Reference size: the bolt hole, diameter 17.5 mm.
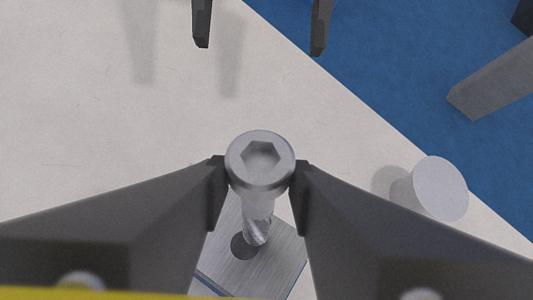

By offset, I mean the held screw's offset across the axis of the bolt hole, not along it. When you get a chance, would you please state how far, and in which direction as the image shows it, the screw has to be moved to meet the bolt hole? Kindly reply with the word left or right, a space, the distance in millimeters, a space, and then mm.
left 6.3 mm
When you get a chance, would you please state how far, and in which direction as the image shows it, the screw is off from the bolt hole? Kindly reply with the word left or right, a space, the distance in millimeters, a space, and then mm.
right 6.3 mm
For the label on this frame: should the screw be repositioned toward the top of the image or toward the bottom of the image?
Bottom
